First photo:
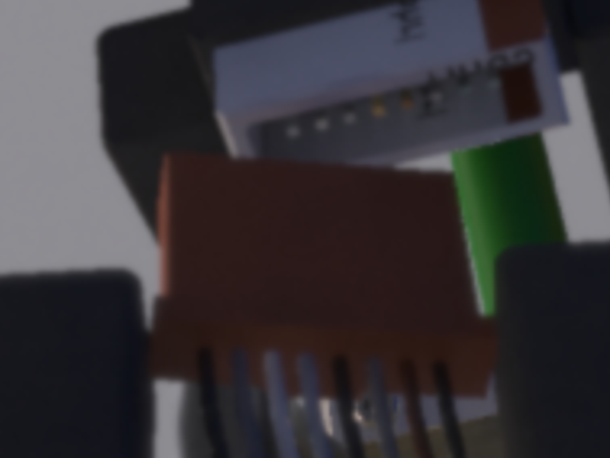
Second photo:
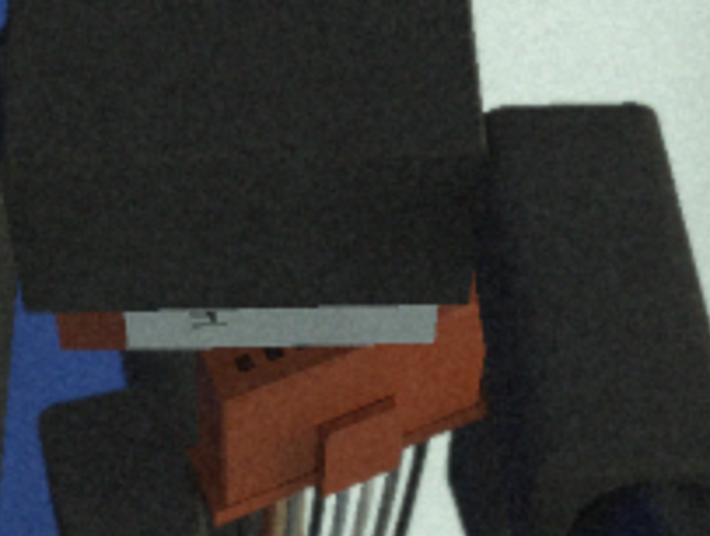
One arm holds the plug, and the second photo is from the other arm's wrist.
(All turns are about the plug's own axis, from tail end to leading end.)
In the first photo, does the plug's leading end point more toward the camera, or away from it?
Away

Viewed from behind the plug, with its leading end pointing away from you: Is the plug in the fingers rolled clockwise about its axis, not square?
Yes
